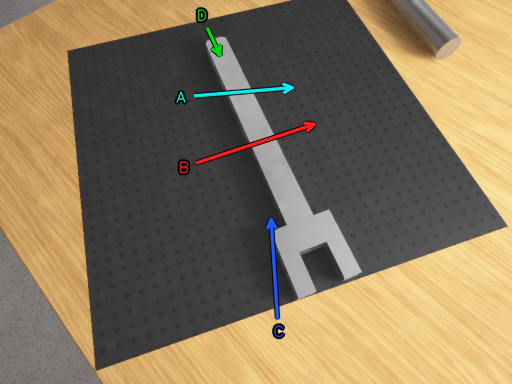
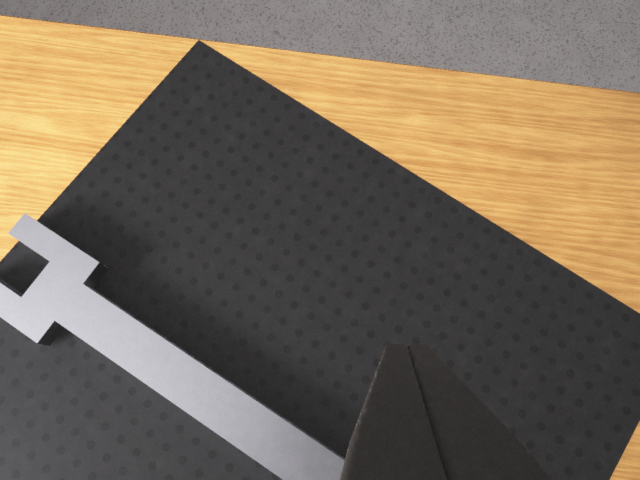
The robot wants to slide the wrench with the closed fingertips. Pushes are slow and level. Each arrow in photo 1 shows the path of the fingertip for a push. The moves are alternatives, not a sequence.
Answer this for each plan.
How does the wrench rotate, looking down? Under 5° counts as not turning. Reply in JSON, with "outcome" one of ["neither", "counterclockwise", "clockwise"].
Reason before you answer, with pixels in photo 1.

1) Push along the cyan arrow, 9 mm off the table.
Center of mass: (266, 152)
Path: (195, 95) to (292, 87)
Looking along the push, its line passes 71 mm left of the center of mass.
Pushing on the left turns it clockwise.
Answer: {"outcome": "clockwise"}

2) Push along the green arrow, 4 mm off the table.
Center of mass: (266, 152)
Path: (207, 28) to (219, 54)
The line of the push goes through the center of mass.
That leaves almost no lever to turn it.
Answer: {"outcome": "neither"}
